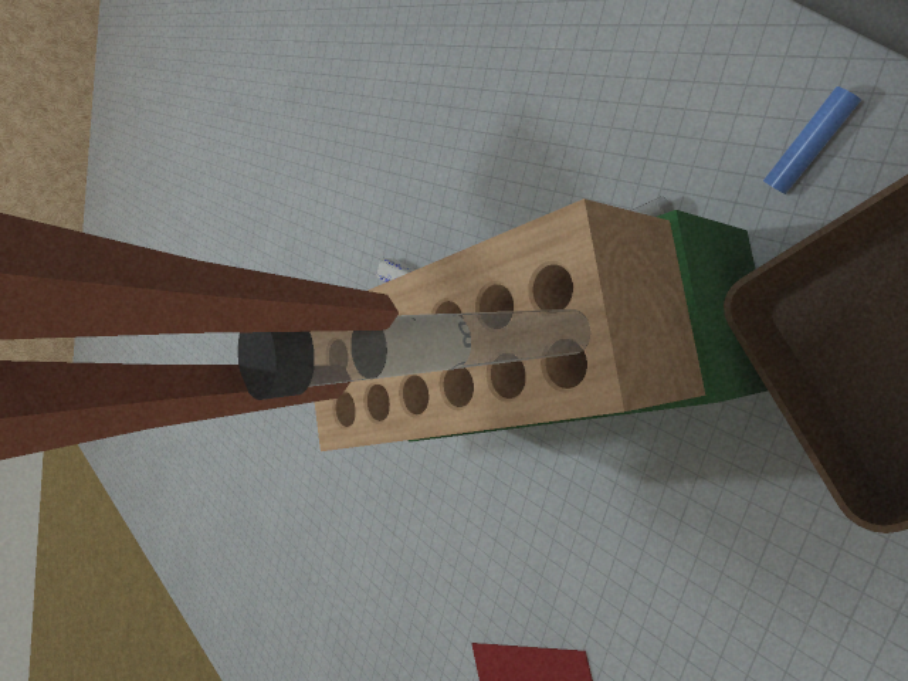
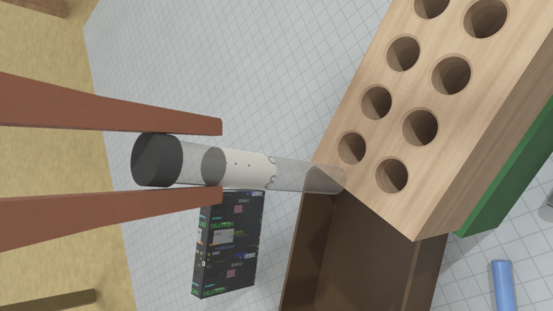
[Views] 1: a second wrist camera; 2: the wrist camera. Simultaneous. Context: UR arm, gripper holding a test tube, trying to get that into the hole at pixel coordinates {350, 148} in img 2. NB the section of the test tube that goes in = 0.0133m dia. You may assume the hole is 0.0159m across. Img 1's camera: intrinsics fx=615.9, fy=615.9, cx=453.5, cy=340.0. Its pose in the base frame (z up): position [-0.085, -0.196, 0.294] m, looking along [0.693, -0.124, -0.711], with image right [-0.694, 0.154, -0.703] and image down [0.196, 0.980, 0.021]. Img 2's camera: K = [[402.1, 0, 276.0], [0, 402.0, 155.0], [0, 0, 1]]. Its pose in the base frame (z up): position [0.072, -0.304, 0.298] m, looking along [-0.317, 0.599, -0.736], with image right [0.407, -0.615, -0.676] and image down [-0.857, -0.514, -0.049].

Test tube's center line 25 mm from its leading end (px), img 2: (301, 176)
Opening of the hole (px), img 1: (563, 363)
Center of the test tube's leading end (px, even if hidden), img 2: (335, 180)
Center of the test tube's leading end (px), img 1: (573, 331)
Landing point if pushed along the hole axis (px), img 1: (595, 331)
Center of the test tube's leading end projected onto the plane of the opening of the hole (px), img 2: (349, 180)
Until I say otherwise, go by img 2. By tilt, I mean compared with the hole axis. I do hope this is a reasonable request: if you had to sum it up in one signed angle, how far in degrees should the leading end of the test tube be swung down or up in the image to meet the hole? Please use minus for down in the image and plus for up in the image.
+3°
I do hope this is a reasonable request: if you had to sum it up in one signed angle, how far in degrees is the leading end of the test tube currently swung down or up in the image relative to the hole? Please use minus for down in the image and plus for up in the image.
-3°
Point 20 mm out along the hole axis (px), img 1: (524, 367)
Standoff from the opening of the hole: 11.8 mm
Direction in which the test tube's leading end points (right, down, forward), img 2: [0.67, 0.11, 0.74]
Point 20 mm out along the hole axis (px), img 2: (326, 145)
